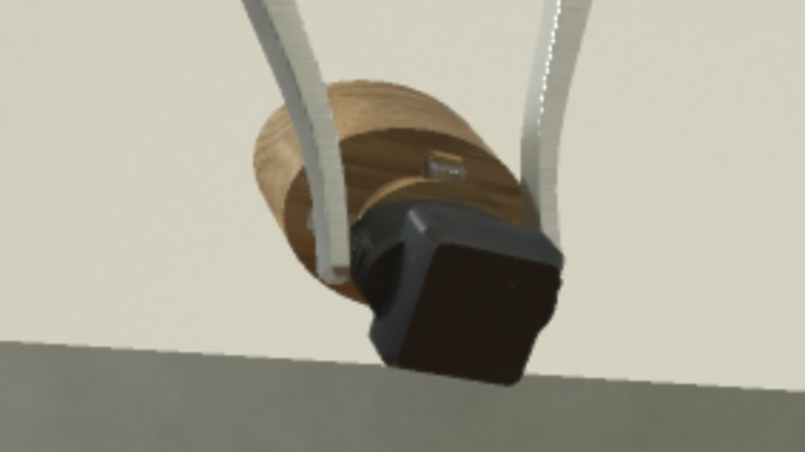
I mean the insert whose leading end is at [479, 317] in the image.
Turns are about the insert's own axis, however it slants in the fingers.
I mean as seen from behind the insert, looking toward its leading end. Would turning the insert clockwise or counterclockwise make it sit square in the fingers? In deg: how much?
12 deg clockwise

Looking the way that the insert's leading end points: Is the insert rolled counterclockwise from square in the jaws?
Yes
